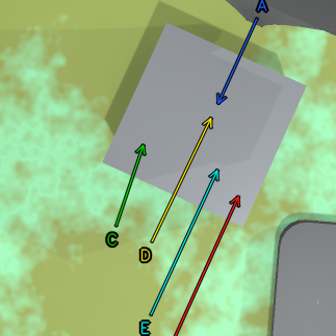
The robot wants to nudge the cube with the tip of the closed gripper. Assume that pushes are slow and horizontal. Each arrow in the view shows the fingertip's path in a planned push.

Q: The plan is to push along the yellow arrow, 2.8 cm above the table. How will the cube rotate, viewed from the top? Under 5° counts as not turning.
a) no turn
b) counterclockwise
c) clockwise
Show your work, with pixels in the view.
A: The push goes from (151, 241) to (210, 118).
In the view, it goes mostly up.
The center of mass is at (207, 126).
The push's line passes through the center of mass.
Pushing up, through the center of mass, slides it with almost no turn.
Answer: a
